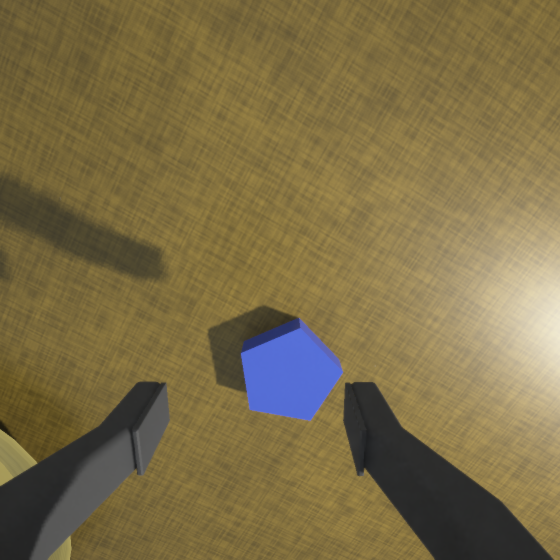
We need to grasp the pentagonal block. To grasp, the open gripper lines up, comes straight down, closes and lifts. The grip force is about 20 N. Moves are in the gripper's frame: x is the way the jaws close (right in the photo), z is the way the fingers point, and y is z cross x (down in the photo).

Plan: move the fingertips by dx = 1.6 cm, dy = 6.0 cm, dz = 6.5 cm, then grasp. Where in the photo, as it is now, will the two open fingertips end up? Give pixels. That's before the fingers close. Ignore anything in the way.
(236, 426) and (347, 426)

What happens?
The fingers miss it, and close on air.

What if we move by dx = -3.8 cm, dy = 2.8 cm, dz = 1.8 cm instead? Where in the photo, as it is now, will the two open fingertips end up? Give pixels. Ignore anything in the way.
(102, 433) and (249, 434)

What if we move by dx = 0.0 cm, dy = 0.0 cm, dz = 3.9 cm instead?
(193, 353) and (330, 354)
